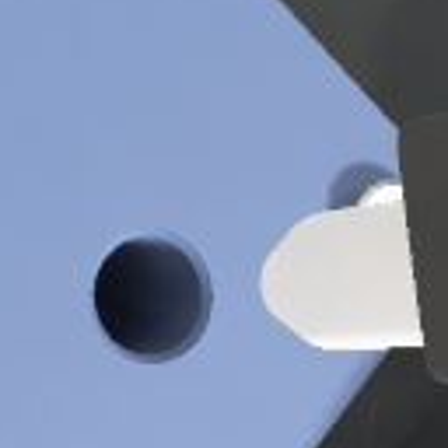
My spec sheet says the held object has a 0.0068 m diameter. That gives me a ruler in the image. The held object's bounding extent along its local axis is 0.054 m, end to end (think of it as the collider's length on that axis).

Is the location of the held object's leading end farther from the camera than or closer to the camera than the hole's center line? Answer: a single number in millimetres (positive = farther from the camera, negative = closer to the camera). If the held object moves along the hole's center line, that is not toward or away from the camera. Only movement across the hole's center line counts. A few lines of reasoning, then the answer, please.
Leading end at (298, 283), hole at (151, 295)
Gap along the axis ≈ 20.5 mm
Pushed straight in, it lands at (150, 298)
Its miss has a component of 1.0 px closer to the camera
Scale that way ≈ 15.04 px/mm
Offset = 1.0 / 15.04 = 0.1 mm
Answer: -0.1

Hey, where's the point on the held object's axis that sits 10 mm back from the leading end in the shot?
(392, 274)

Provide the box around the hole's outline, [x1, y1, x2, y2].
[96, 236, 205, 355]

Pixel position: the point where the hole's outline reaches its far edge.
(204, 290)

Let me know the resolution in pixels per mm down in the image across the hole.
16.5
